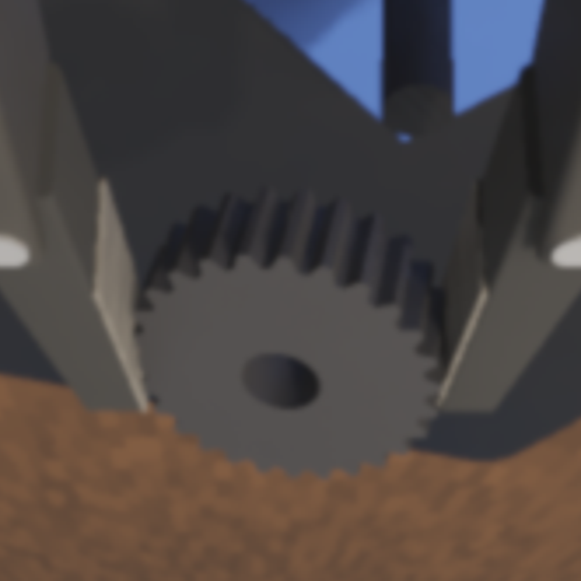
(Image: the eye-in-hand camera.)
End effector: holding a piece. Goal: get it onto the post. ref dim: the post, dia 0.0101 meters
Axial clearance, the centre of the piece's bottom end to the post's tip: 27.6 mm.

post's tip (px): (417, 112)
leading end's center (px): (298, 315)
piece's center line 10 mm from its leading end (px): (283, 370)
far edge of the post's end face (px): (415, 137)
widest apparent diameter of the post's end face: 75 px
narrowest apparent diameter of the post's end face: 52 px
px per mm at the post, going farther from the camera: 5.2
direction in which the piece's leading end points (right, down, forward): [0.19, -0.82, 0.55]
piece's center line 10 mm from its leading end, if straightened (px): (295, 383)
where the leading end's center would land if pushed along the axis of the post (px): (303, 144)

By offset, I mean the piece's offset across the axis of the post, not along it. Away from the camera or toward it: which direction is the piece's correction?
Toward the camera.

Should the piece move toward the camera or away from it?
toward

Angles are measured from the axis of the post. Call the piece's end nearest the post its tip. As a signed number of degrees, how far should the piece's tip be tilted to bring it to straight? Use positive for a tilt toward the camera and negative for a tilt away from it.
+17°

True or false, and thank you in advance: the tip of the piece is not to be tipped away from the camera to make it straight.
True

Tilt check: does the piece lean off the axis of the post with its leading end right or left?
right

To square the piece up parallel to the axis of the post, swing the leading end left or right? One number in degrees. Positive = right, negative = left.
-8
